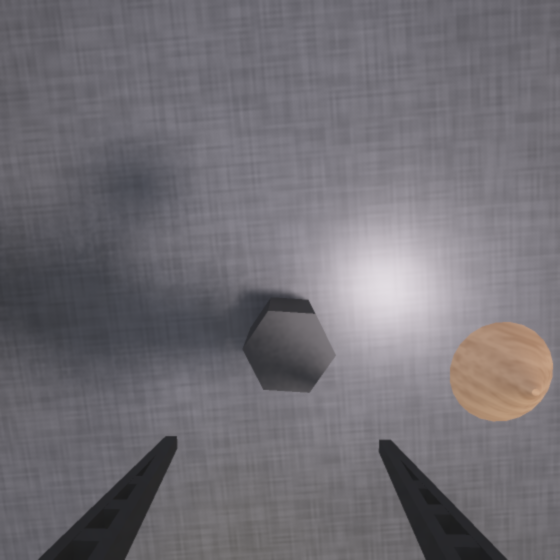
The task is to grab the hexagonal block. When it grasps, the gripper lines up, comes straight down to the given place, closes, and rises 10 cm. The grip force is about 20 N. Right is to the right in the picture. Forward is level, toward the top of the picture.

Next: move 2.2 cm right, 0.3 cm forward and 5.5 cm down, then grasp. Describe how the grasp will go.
A finger catches its edge, and pushes it aside.

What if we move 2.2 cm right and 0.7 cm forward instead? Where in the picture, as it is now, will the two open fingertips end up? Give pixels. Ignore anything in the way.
[241, 424] and [444, 427]

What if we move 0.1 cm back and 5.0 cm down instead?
[209, 383] and [348, 385]
